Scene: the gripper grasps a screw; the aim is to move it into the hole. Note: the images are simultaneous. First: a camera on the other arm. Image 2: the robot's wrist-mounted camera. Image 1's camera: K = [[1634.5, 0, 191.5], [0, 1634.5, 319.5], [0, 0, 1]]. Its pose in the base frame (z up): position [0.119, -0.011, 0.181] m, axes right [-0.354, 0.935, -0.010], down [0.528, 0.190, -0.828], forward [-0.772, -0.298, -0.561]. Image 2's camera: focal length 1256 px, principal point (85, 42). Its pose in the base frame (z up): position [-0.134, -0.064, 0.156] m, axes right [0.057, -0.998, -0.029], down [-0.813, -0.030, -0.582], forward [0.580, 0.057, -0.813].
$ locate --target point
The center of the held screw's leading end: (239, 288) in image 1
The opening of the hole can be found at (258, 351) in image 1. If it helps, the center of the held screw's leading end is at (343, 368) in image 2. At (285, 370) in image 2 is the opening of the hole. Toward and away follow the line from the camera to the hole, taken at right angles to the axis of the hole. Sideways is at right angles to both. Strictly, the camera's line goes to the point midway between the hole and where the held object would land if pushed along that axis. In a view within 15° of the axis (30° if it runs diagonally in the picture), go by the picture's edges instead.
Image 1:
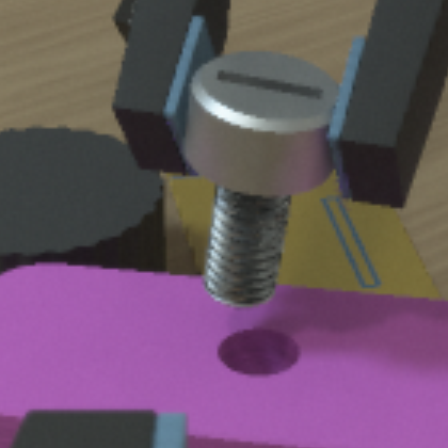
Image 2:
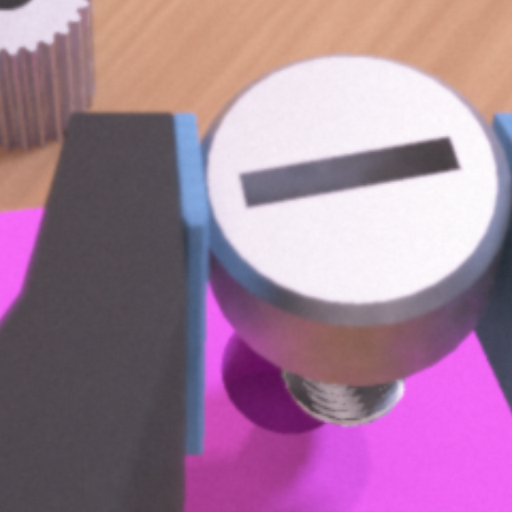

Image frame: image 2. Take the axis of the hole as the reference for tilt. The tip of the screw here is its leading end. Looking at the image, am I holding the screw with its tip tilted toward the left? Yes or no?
No
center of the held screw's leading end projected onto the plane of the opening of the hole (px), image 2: (330, 402)
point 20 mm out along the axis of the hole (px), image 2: (307, 288)
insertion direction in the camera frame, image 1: [0.01, 0.83, 0.56]

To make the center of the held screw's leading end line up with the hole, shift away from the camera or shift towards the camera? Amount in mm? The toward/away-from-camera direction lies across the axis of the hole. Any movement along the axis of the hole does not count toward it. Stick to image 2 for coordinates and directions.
1.4 mm away

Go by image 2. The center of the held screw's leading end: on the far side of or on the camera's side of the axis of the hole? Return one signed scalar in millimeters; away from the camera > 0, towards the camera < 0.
-1.4
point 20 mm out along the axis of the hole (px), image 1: (260, 245)
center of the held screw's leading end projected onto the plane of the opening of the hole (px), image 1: (238, 336)
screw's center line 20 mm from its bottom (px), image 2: (345, 275)
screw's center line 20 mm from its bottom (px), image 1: (254, 182)

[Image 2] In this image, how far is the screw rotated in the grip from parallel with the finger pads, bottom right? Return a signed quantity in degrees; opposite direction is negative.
7
